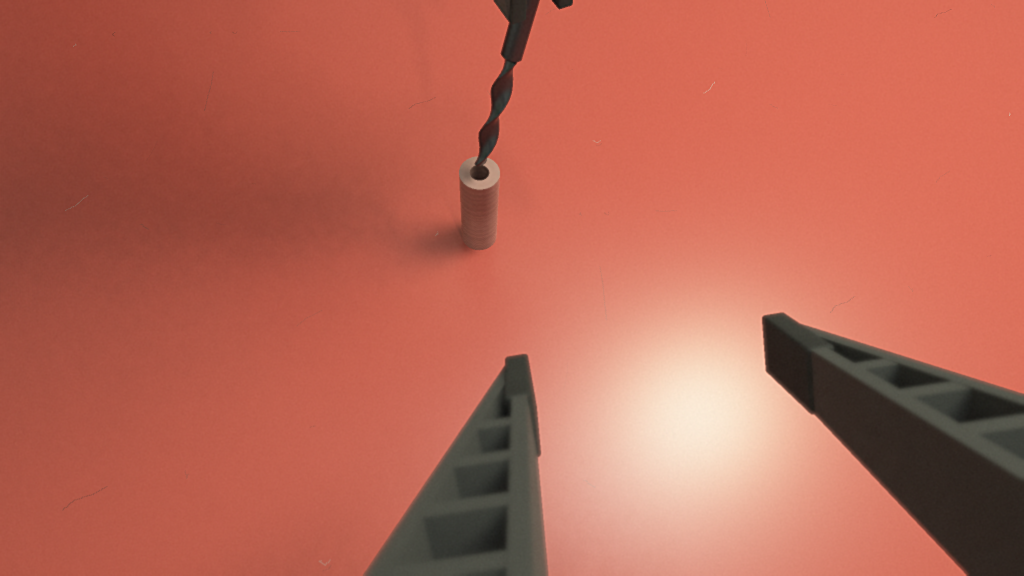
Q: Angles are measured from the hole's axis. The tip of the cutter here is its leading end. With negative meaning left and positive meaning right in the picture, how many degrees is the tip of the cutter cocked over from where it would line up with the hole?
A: -13°
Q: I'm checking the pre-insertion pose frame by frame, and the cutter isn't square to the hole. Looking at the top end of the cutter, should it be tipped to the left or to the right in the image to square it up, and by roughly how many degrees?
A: To the left, about 13°
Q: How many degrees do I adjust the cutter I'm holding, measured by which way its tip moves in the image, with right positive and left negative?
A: 13°
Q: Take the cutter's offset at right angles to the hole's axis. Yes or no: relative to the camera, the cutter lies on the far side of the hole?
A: No
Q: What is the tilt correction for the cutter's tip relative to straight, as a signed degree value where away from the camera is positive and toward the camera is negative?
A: +16°
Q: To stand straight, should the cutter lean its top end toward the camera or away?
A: toward
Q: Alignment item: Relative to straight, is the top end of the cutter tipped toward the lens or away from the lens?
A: The top end is tipped 16° away from the lens.
